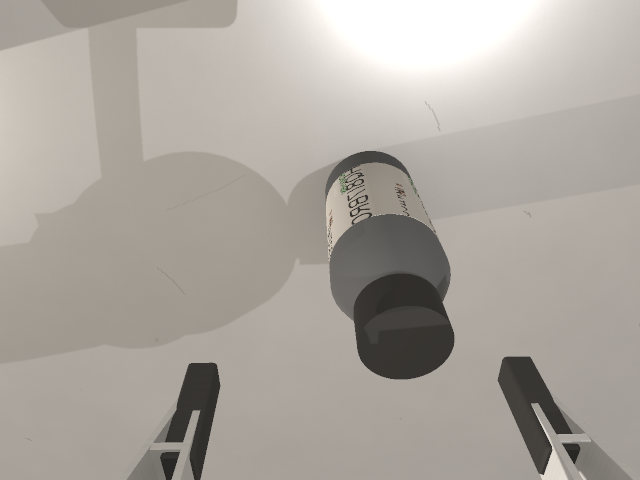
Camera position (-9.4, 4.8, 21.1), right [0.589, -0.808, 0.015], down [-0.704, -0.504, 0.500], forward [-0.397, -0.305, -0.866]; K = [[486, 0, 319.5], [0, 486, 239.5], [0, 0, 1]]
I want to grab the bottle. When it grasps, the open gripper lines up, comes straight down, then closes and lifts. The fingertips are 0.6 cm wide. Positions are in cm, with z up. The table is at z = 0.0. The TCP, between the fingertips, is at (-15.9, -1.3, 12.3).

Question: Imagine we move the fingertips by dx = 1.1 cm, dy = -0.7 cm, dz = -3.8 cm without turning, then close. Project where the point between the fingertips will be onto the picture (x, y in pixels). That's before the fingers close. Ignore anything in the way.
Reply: (387, 271)

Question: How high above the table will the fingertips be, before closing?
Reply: 8.5 cm

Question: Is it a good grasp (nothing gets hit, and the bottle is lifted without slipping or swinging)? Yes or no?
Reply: No

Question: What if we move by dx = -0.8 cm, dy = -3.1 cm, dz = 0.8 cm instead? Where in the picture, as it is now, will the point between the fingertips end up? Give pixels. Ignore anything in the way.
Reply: (436, 460)

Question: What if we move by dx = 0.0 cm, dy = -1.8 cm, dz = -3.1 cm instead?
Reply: (396, 324)

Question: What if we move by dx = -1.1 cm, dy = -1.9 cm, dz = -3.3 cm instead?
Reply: (375, 341)

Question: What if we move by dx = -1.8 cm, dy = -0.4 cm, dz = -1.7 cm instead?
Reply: (329, 371)

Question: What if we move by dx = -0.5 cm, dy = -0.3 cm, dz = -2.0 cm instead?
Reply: (349, 335)

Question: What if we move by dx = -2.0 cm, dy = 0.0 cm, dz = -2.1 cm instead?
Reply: (312, 358)
